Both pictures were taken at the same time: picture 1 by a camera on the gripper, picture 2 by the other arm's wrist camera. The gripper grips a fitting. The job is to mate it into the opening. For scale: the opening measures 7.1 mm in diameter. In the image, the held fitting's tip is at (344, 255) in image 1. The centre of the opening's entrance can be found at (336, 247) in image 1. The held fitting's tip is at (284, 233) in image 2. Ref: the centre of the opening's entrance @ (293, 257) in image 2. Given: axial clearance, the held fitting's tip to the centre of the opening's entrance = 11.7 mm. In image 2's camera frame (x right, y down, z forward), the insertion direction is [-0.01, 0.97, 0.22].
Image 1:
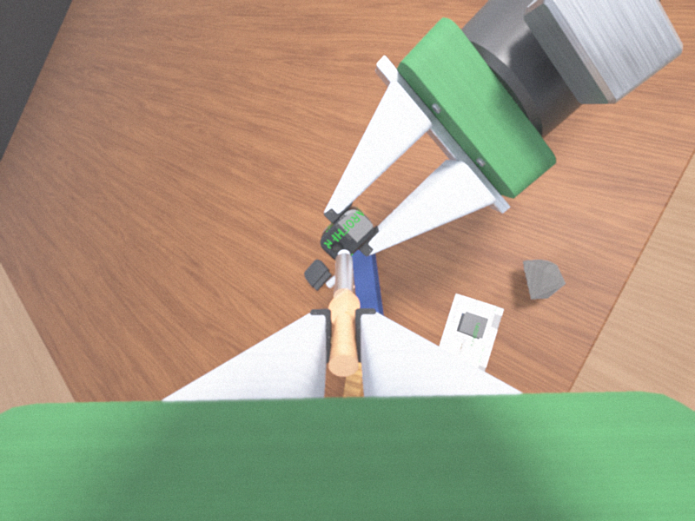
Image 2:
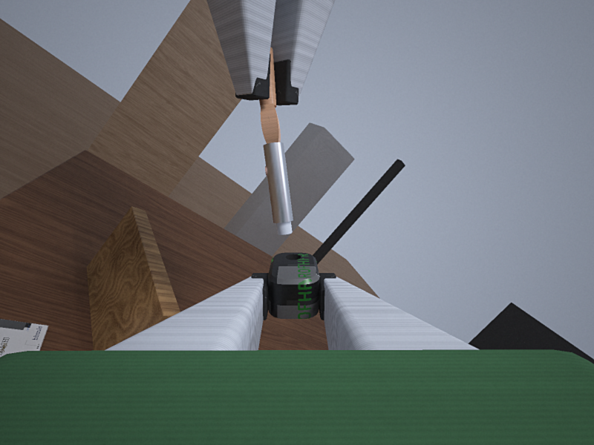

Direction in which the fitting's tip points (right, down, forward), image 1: [-0.01, -0.45, 0.89]

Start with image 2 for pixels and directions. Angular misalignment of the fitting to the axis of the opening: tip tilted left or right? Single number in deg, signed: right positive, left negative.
7

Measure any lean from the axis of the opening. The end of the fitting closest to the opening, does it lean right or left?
It leans right.

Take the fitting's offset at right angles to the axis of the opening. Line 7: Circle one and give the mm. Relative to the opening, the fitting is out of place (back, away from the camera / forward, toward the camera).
Forward, toward the camera, 2 mm

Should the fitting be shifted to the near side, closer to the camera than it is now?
No
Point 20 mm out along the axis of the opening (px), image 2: (293, 214)
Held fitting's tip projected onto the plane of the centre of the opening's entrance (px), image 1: (344, 249)
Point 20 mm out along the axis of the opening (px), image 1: (336, 257)

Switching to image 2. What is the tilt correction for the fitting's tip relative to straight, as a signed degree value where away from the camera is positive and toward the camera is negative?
+8°

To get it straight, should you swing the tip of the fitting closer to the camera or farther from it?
farther
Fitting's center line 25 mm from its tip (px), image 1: (343, 279)
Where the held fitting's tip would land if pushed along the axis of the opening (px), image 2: (284, 258)
